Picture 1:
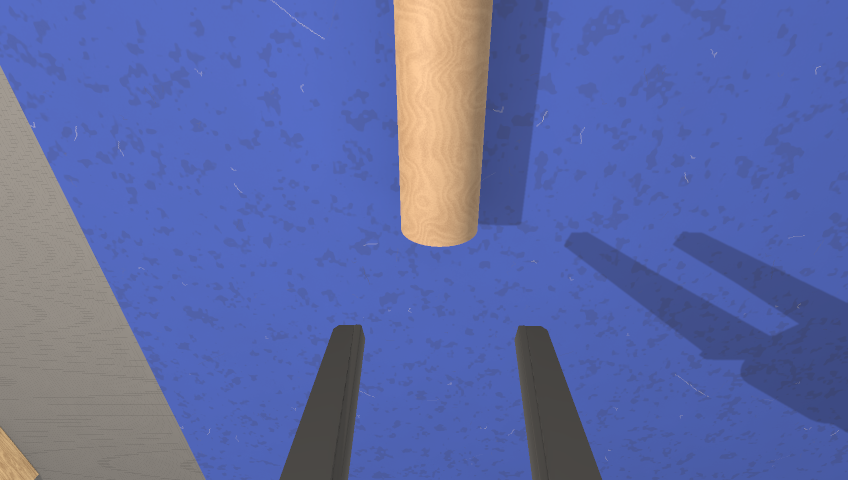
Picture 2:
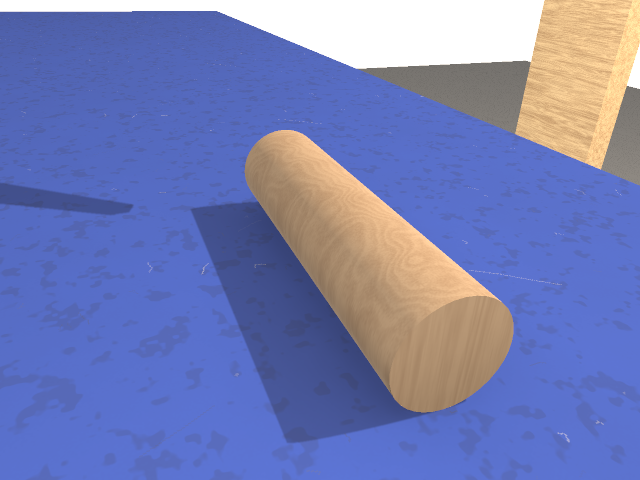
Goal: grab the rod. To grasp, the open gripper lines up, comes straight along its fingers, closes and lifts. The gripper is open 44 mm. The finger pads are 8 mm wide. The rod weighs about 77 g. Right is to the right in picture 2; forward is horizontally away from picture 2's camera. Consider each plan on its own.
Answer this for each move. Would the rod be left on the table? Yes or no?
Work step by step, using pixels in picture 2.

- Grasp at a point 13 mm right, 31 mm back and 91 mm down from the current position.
Open fingertips: (263, 241) and (366, 224)
Their height above the table: 5 mm
Way in: clear.
The fingers overlap it by 33 mm from their tips.
Width at the pads: 34 mm
Once gripped, the pads press on it head-on.
Weight: about 77 g
Center of mass: (342, 234)
The pads can hold that.
Answer: No

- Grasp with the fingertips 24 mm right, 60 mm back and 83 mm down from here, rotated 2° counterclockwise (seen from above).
Open fingertips: (290, 263) and (405, 240)
Their height above the table: 14 mm
Way in: clear.
The fingers overlap it by 24 mm from their tips.
Width at the pads: 34 mm
Once gripped, the pads press on it head-on.
Weight: about 77 g
Center of mass: (342, 234)
The pads can hold that.
Answer: No

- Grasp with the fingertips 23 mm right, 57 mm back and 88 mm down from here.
Open fingertips: (285, 270) and (400, 249)
Their height above the table: 9 mm
Way in: clear.
The fingers overlap it by 29 mm from their tips.
Width at the pads: 34 mm
Once gripped, the pads press on it head-on.
Weight: about 77 g
Center of mass: (342, 234)
The pads can hold that.
Answer: No
